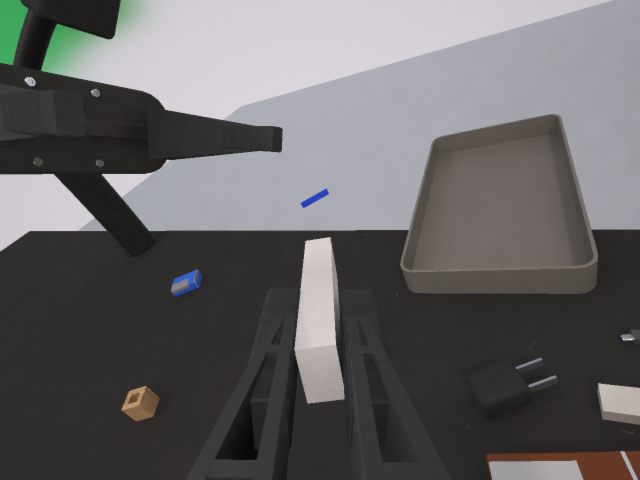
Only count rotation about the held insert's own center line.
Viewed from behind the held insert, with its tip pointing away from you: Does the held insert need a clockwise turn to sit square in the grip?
Yes
